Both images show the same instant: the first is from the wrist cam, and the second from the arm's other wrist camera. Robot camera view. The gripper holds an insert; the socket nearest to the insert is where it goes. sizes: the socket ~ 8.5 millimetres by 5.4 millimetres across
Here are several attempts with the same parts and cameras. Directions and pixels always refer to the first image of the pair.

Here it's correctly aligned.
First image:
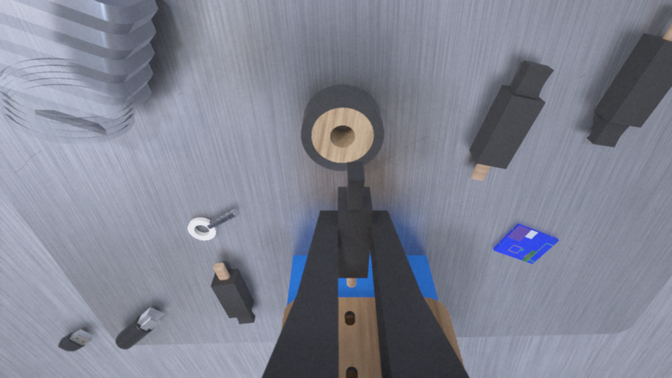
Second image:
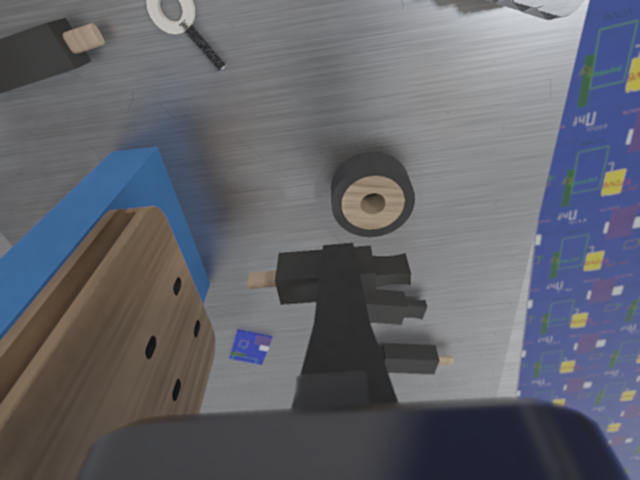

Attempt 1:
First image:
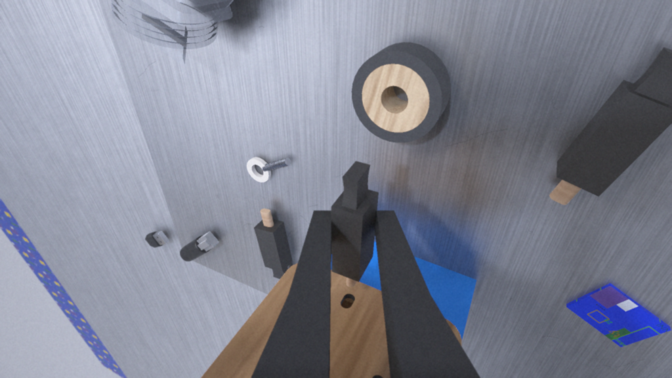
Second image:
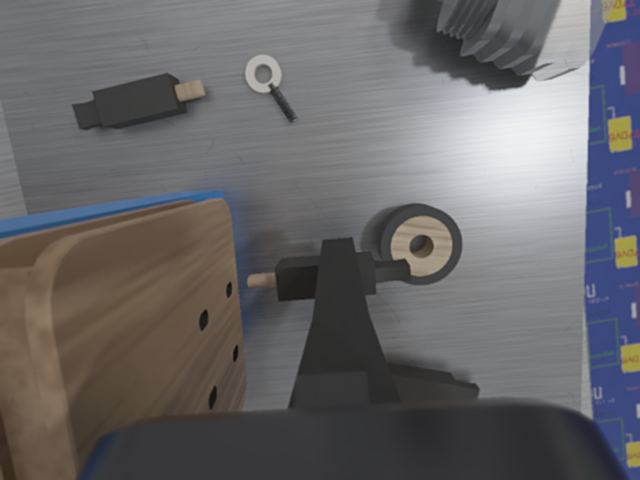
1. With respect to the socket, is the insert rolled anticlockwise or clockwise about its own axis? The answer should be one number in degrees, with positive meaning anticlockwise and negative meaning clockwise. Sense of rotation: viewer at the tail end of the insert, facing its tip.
0

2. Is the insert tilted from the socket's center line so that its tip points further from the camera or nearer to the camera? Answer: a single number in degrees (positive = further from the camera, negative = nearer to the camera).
+1

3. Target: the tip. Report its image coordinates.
(352, 281)

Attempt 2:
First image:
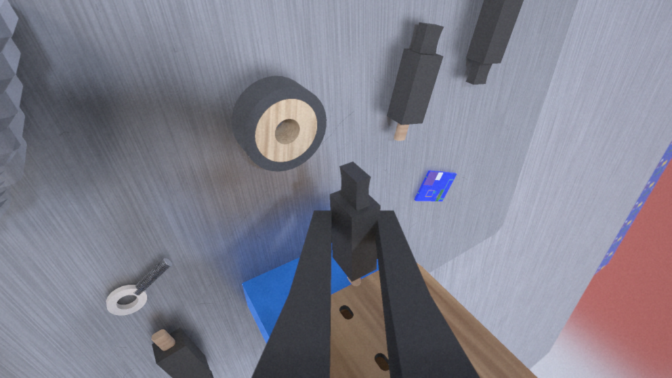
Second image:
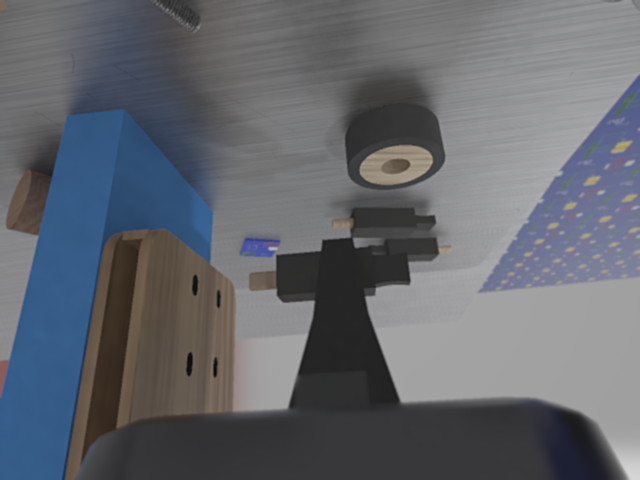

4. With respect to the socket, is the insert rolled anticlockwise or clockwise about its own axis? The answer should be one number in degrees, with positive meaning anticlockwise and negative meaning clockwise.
-1

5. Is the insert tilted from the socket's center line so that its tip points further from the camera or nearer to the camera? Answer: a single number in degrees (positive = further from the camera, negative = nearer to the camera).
+1

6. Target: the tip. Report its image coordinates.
(353, 280)

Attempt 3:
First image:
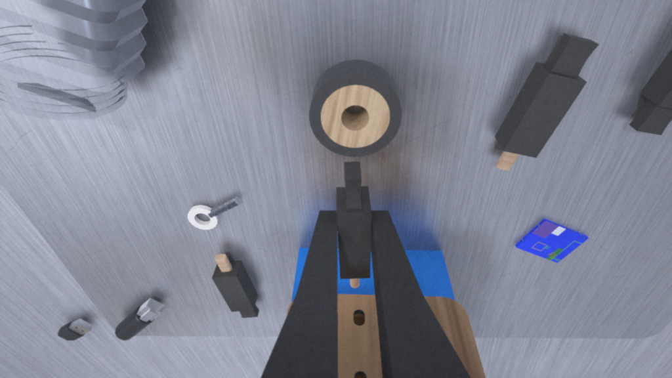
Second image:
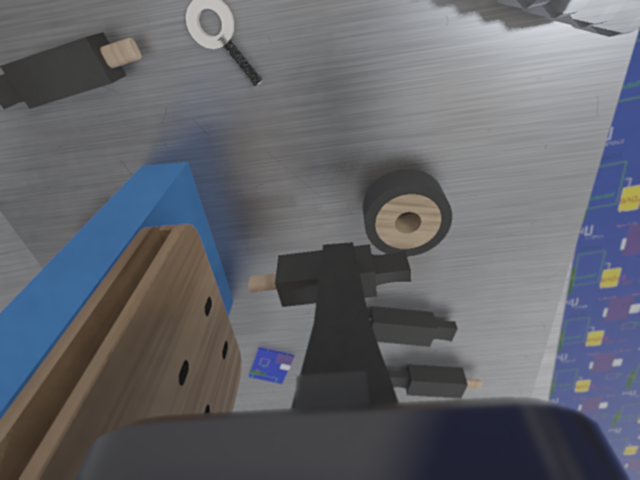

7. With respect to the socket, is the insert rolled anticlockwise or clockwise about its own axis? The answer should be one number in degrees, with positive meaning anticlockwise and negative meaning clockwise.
+2

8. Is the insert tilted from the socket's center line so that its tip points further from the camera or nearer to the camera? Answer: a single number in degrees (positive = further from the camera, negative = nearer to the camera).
-2

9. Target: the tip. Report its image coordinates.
(354, 281)

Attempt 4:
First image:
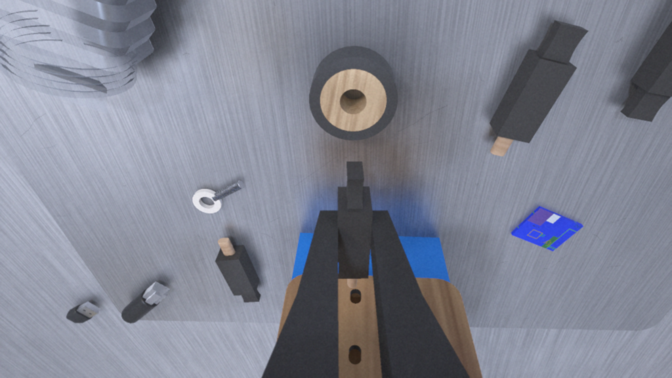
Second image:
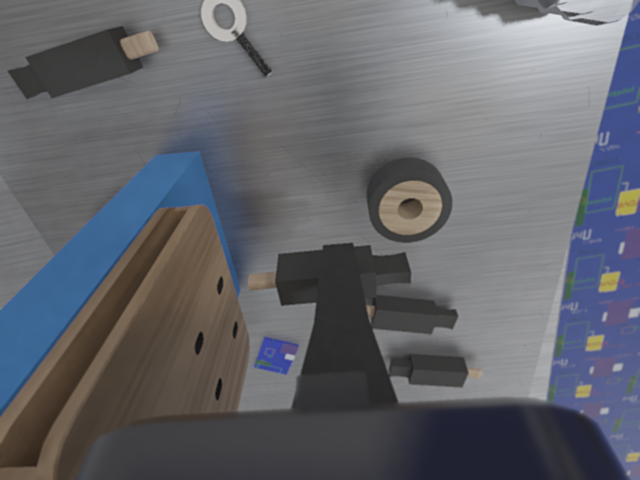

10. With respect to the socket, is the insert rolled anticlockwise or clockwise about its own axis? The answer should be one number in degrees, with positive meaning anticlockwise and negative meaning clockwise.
+3

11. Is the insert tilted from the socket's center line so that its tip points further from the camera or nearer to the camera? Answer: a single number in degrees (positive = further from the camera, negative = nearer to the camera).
-2

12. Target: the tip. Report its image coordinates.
(352, 282)
